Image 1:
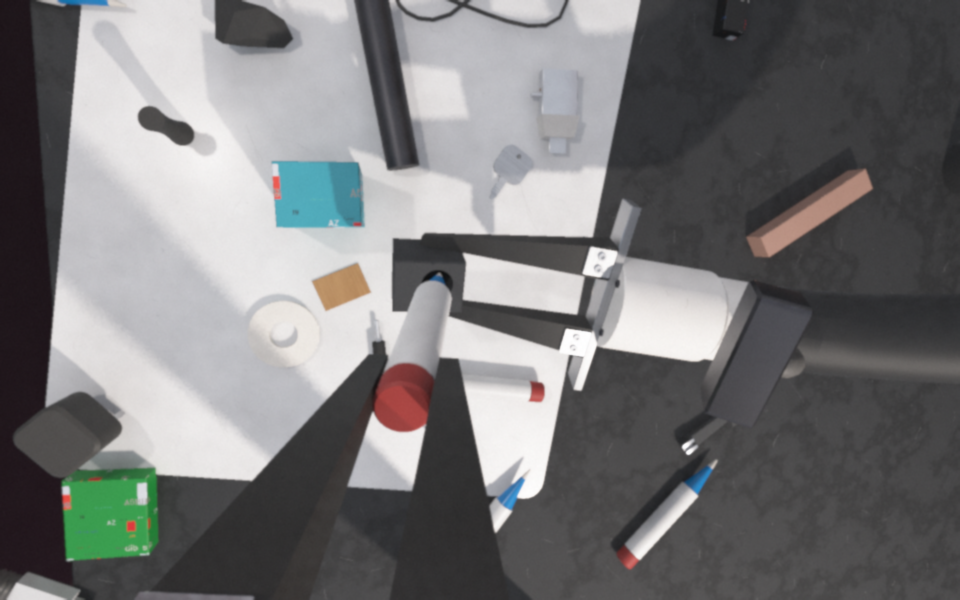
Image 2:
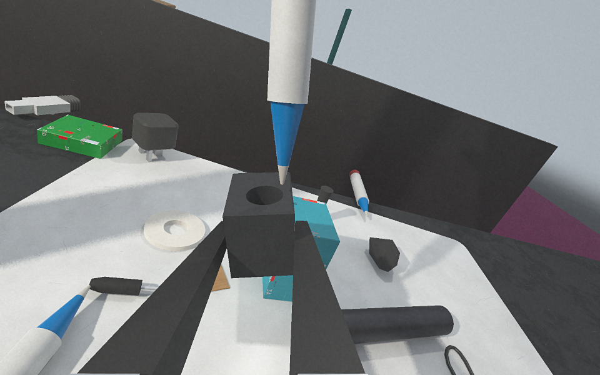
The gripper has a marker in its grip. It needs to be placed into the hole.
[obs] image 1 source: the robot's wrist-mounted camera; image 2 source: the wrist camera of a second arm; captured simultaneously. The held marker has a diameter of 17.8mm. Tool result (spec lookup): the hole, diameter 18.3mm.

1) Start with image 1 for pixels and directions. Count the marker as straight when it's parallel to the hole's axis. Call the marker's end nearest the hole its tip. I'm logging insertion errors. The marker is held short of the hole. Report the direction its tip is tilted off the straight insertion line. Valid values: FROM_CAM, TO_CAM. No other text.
FROM_CAM
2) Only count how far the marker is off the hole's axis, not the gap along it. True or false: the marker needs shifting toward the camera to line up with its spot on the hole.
False
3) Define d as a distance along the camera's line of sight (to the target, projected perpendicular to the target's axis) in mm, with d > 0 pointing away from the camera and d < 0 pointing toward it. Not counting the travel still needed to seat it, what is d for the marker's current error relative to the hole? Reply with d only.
-8
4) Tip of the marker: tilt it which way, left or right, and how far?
9° to the left
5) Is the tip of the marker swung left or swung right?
It's swung right.
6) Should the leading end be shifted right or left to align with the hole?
Left
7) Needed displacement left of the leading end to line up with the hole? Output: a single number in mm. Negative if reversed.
2
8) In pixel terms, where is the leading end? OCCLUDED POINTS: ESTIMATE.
[439, 274]
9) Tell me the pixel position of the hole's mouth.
[437, 284]
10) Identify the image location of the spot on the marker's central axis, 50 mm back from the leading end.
[430, 307]
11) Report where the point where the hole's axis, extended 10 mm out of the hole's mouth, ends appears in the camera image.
[439, 292]
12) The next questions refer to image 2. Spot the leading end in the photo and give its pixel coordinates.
[282, 184]
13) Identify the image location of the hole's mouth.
[264, 194]
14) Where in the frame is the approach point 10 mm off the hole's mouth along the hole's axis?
[263, 176]
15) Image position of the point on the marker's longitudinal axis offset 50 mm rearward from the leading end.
[289, 73]
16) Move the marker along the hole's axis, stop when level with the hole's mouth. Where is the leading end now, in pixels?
[282, 194]
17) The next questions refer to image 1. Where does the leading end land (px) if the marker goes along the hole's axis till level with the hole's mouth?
[438, 270]
